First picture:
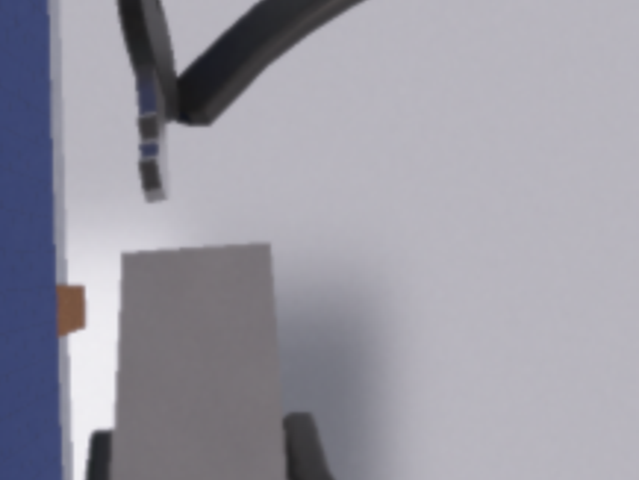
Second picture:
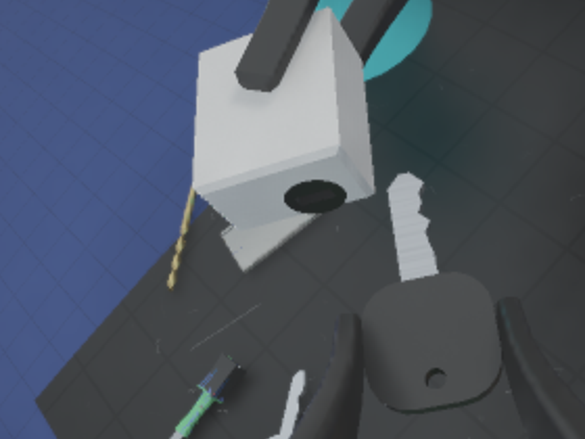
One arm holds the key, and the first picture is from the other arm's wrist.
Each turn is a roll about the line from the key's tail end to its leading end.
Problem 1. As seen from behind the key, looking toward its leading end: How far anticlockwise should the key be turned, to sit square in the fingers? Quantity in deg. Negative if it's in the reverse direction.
-7
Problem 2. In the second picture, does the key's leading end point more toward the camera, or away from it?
Away
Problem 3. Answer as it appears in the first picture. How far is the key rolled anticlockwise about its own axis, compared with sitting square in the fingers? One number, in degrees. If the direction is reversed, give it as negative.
-7
